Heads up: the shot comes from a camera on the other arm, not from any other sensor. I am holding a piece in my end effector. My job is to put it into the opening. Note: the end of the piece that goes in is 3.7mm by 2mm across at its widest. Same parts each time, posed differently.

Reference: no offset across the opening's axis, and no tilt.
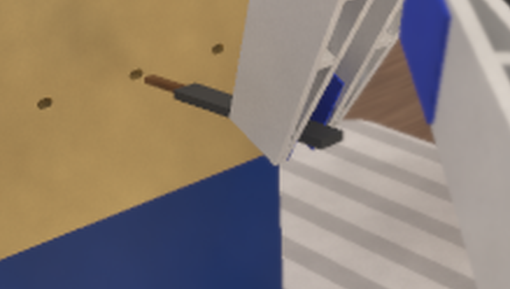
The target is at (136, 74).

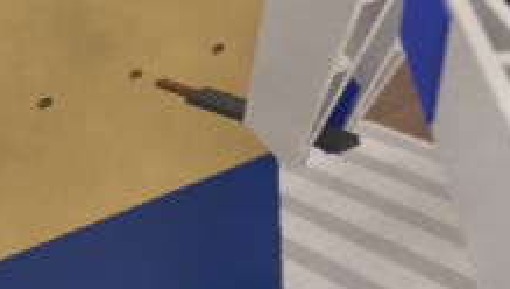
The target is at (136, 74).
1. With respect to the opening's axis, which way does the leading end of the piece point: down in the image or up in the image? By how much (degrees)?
down, 0.2 degrees

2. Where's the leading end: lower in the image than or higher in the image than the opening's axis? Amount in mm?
0 mm
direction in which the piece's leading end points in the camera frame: [-0.64, -0.13, 0.76]

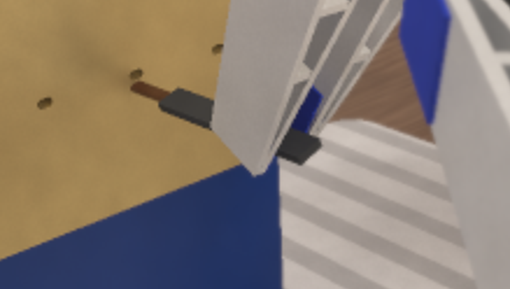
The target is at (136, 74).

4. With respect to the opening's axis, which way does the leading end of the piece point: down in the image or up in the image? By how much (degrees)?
up, 1.0 degrees

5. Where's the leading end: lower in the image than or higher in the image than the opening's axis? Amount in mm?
lower, 3 mm
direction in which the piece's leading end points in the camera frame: [-0.62, -0.15, 0.77]

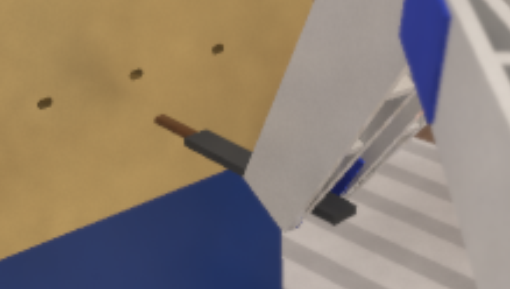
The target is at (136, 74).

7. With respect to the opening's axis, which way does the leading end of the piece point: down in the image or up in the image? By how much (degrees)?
up, 5.3 degrees

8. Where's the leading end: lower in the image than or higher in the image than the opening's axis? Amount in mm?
lower, 8 mm
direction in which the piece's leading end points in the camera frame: [-0.64, -0.24, 0.73]

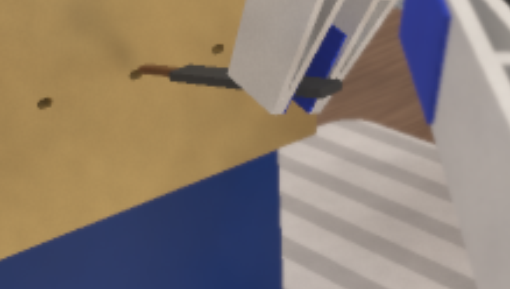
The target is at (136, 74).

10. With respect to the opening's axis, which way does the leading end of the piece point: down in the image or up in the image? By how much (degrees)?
down, 7.7 degrees

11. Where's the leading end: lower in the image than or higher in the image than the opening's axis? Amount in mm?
higher, 2 mm
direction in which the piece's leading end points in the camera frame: [-0.66, 0.00, 0.76]
